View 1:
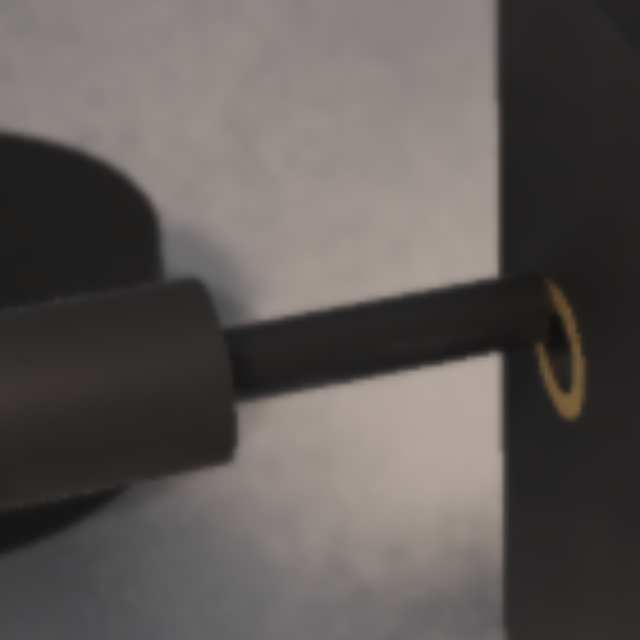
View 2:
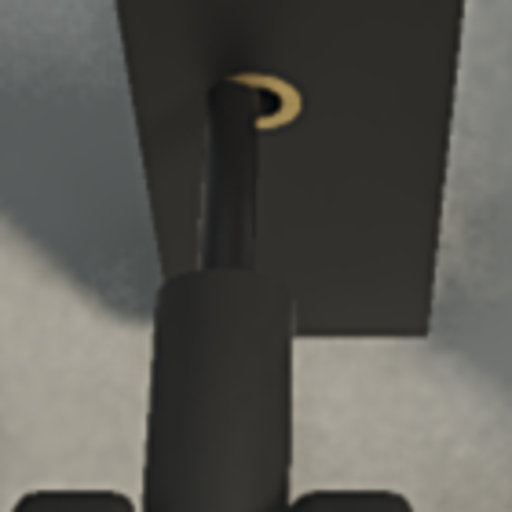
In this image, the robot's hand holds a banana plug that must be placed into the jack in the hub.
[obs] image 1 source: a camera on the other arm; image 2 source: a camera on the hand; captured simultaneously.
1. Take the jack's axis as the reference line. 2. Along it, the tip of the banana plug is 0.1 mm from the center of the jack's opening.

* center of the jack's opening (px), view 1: (559, 350)
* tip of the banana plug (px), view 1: (546, 305)
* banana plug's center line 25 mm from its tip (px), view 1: (73, 396)
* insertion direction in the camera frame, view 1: [0.92, -0.16, 0.36]
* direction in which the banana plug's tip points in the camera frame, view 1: [0.92, -0.16, 0.36]
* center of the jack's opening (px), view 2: (253, 102)
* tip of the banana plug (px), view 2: (233, 89)
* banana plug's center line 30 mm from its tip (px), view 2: (217, 465)
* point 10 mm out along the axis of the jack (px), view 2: (249, 214)
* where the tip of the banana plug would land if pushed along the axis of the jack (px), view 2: (233, 87)
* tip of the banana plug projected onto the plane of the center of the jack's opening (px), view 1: (549, 304)
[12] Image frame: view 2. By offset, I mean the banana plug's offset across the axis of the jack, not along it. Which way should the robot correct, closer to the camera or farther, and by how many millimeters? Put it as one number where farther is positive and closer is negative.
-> +1.9 mm
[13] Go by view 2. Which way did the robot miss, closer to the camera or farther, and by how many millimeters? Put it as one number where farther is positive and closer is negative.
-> -1.9 mm
